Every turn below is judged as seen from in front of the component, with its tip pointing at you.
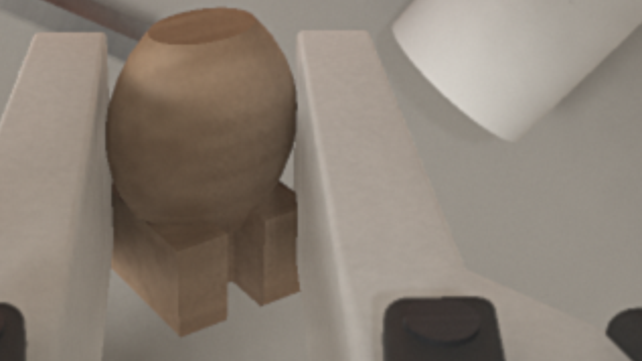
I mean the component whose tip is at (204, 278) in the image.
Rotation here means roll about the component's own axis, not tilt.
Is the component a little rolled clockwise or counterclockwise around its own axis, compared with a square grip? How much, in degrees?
32 degrees clockwise
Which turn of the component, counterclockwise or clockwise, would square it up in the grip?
Counterclockwise
